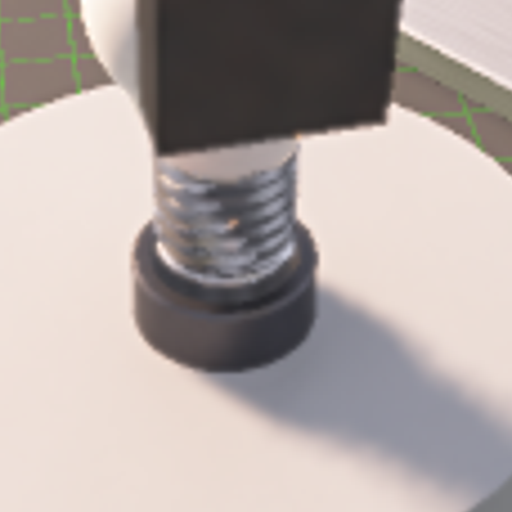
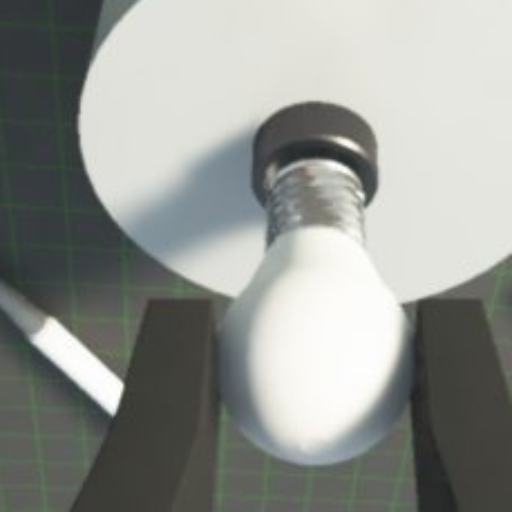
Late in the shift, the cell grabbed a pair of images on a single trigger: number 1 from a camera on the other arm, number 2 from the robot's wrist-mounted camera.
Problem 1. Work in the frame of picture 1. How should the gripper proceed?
It's lined up and straight, so push it straight in.
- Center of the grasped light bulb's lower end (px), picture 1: (225, 241)
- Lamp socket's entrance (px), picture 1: (224, 251)
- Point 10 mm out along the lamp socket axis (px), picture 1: (223, 159)
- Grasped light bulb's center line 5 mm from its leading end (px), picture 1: (225, 195)
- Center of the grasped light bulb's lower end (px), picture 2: (315, 191)
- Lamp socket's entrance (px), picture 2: (315, 184)
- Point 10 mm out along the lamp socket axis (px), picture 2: (315, 244)
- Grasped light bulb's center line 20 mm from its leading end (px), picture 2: (315, 320)
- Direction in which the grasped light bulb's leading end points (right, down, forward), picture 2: [0.00, -0.66, 0.75]
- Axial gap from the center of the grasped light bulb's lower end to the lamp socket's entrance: 1.1 mm
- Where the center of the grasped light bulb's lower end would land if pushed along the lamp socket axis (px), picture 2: (315, 185)
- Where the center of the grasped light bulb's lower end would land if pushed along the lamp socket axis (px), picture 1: (225, 251)
